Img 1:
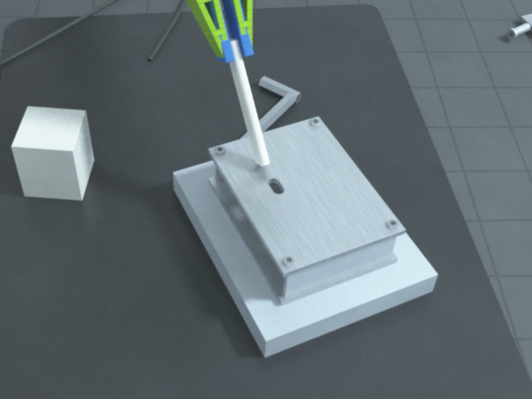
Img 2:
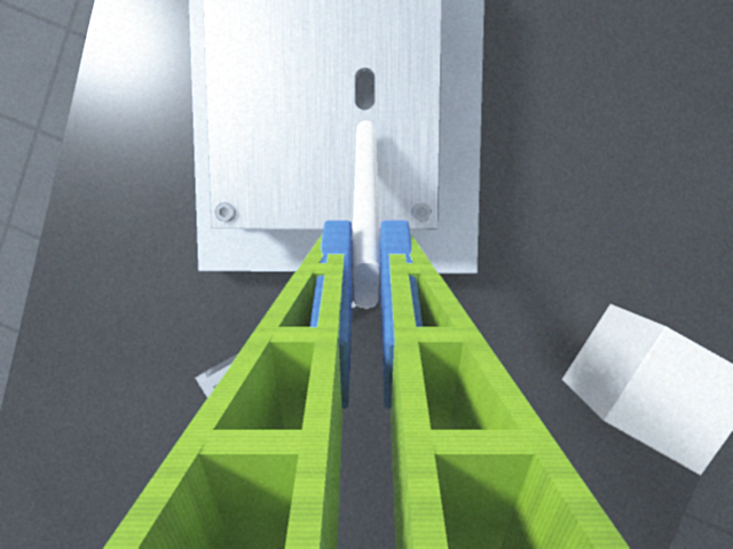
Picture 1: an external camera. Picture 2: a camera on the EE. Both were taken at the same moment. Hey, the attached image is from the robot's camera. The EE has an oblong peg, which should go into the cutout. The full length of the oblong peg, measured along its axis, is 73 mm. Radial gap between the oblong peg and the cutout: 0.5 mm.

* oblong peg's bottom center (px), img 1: (262, 163)
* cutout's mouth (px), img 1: (276, 186)
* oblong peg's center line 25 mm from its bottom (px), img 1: (252, 122)
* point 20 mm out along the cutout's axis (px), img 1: (278, 161)
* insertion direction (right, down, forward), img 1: [-0.04, 0.68, 0.74]
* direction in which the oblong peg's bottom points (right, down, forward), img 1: [0.24, 0.91, 0.34]
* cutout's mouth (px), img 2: (364, 88)
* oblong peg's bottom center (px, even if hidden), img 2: (366, 139)
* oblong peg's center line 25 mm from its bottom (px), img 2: (366, 175)
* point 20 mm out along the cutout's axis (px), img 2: (359, 69)
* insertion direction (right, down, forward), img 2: [0.07, -0.11, 0.99]
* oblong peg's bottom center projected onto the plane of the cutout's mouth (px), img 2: (367, 141)
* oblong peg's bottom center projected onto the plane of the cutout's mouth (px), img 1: (262, 168)
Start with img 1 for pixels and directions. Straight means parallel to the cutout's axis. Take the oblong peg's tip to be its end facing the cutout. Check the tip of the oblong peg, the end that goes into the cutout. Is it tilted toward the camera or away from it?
Toward the camera
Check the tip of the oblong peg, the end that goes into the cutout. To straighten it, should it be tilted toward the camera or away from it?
Away from it
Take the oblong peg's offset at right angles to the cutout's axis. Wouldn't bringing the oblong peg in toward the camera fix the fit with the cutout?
Yes
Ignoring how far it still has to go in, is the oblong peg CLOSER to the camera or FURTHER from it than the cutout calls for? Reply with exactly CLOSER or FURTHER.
FURTHER
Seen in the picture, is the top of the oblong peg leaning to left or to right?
left
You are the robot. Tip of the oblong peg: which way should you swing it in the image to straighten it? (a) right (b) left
b
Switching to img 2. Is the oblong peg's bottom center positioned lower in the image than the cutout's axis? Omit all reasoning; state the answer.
yes
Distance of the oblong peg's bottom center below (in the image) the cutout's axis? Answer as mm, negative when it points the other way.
16
